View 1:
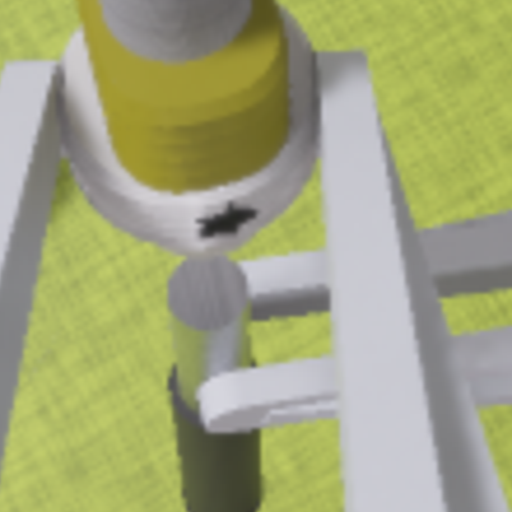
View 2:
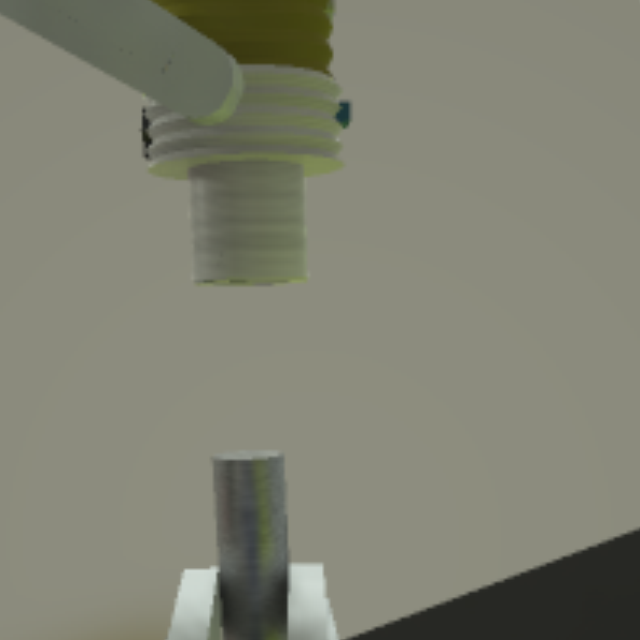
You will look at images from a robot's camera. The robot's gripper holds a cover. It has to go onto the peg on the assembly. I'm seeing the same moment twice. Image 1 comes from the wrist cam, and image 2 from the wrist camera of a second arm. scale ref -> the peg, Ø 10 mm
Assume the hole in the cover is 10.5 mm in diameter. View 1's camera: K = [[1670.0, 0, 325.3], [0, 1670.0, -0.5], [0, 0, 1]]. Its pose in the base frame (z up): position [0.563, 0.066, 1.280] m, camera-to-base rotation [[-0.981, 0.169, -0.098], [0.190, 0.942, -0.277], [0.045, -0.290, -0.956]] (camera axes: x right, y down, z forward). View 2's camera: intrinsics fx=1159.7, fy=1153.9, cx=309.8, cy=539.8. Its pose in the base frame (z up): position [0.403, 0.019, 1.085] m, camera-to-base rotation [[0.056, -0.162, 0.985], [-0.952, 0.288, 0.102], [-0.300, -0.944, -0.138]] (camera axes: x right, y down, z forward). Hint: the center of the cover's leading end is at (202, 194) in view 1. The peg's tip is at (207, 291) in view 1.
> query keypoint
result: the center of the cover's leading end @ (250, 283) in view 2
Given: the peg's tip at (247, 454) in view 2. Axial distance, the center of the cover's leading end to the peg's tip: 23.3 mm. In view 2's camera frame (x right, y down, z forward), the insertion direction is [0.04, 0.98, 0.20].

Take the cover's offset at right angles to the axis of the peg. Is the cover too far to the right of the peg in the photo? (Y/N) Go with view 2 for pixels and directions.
Y
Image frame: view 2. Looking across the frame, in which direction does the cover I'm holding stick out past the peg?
To the right.
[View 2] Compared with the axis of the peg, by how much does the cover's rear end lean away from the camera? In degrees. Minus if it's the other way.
+1
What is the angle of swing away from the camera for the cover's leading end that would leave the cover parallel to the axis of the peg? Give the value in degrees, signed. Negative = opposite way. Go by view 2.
+1
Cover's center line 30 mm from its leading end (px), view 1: (184, 56)
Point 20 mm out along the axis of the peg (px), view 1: (202, 221)
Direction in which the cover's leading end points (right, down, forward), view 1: [-0.01, 0.54, 0.84]
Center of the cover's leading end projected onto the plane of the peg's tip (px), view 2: (259, 454)
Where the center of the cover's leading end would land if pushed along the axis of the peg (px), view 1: (208, 278)
